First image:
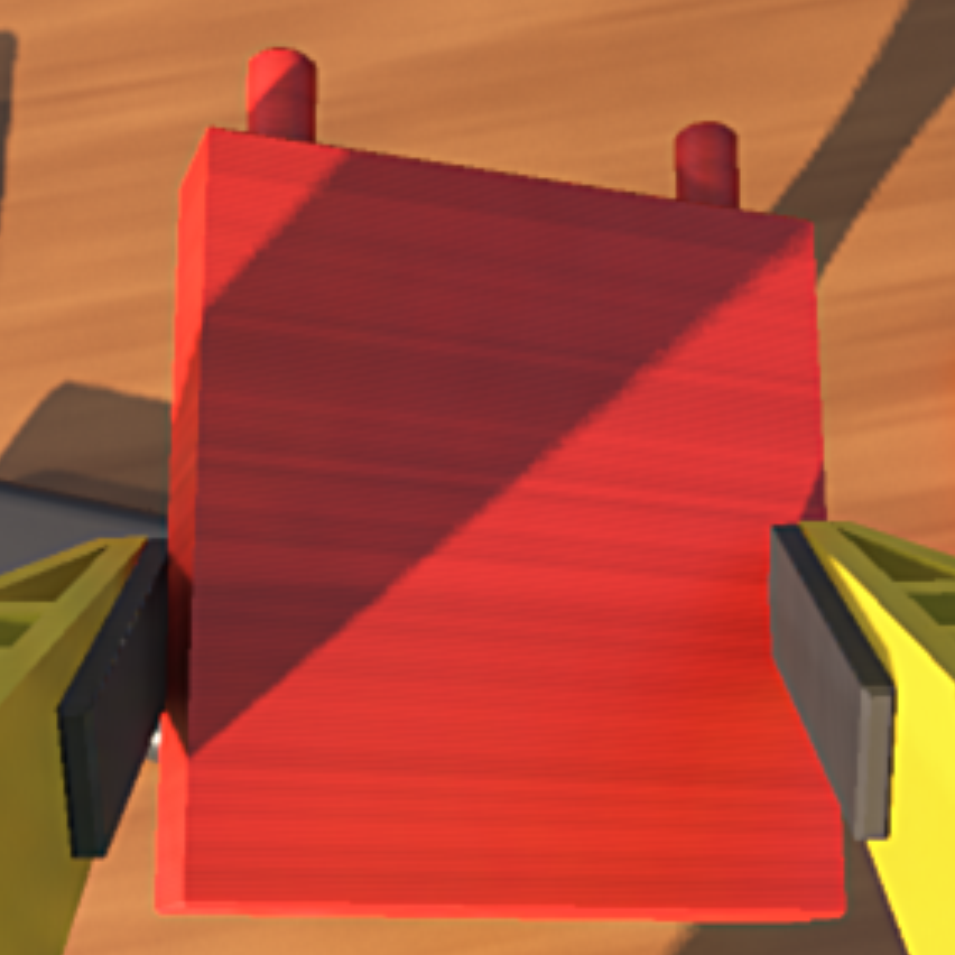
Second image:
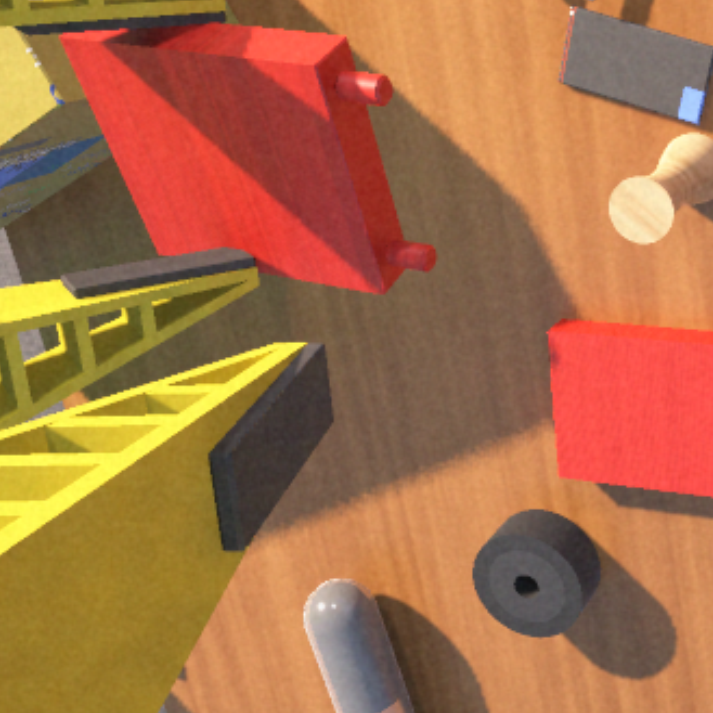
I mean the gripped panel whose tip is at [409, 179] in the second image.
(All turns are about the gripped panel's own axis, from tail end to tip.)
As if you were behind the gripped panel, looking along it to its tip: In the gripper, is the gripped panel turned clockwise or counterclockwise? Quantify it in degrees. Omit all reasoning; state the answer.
20 degrees clockwise
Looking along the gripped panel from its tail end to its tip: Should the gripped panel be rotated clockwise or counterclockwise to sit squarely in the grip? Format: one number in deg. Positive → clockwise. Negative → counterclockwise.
-20
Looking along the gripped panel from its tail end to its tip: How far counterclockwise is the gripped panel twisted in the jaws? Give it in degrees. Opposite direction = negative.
-20
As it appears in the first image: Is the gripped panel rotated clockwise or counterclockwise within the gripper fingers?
clockwise
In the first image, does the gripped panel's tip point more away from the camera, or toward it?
away
